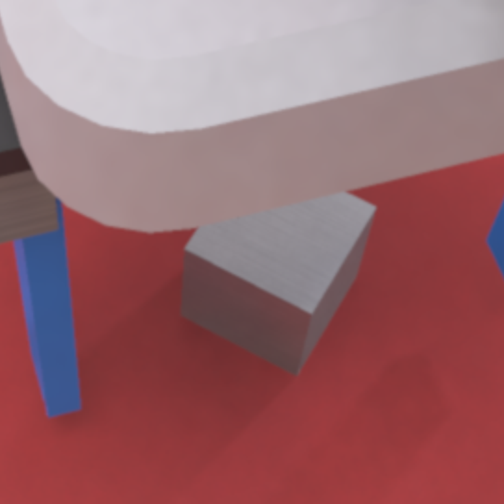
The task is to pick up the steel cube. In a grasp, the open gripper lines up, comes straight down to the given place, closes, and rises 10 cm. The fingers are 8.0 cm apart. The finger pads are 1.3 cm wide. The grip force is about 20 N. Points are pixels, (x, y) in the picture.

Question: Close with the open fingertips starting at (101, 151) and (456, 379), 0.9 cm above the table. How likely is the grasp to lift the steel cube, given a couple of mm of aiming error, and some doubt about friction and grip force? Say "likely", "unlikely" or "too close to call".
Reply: likely
